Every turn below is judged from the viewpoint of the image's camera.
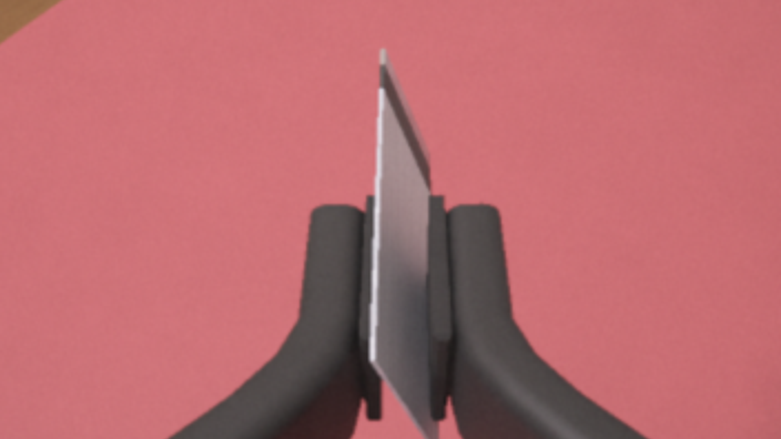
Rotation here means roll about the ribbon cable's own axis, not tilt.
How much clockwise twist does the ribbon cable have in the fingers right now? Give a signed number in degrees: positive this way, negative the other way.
-19
